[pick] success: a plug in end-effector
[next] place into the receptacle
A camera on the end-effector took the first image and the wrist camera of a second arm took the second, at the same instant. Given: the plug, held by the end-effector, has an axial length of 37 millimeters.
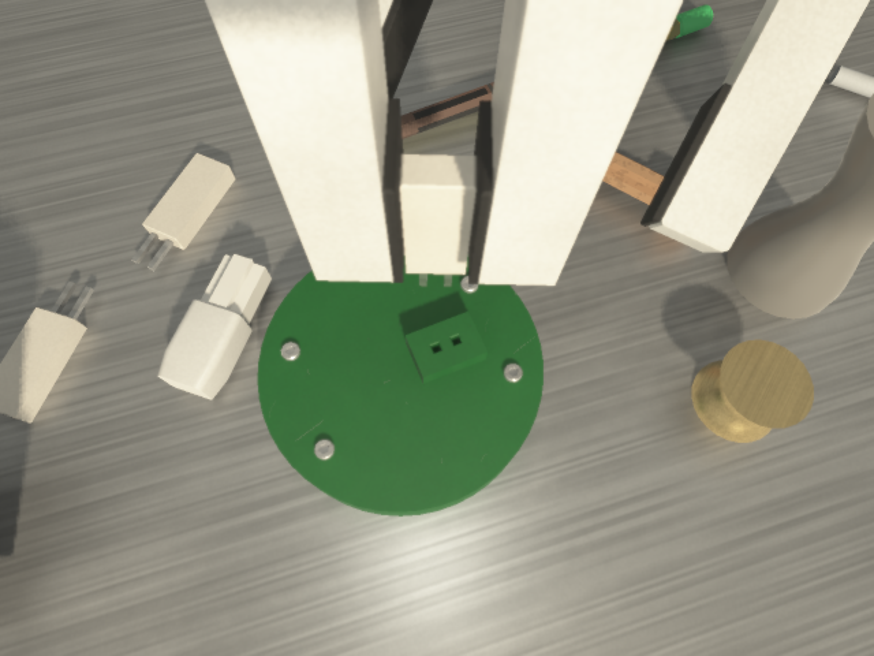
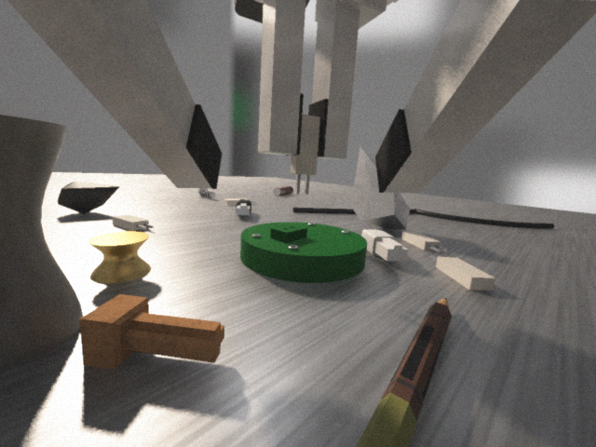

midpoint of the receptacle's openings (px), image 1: x=446, y=343
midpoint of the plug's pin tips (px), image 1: x=435, y=283
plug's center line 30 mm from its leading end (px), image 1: x=437, y=198
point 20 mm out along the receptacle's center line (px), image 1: x=448, y=308
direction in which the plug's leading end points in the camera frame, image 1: [-0.01, 0.38, 0.93]
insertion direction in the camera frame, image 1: [-0.01, 0.38, 0.93]
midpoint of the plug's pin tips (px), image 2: x=301, y=193
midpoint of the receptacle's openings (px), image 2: x=289, y=228
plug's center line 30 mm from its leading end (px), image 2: x=305, y=131
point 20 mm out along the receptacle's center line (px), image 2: x=291, y=190
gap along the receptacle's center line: 18.8 mm
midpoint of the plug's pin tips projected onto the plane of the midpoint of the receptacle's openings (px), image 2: x=299, y=230
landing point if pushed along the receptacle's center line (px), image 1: x=434, y=318
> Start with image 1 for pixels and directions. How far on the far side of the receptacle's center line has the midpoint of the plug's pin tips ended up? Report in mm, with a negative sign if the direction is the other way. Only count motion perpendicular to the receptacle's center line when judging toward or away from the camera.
6.2
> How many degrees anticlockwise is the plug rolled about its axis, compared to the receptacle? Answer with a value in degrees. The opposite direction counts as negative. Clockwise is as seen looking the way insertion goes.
-24
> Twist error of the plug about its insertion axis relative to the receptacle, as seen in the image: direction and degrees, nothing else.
clockwise 24°
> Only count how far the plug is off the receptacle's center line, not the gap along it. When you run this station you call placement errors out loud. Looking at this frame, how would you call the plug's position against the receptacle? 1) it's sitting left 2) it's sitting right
1
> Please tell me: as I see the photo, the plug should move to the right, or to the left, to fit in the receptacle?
To the right
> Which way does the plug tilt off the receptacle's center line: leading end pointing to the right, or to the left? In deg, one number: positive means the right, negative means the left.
0
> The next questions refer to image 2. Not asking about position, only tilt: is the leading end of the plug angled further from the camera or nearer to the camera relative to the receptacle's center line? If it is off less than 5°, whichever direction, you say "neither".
neither
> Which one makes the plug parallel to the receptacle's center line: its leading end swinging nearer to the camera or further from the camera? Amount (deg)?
0°
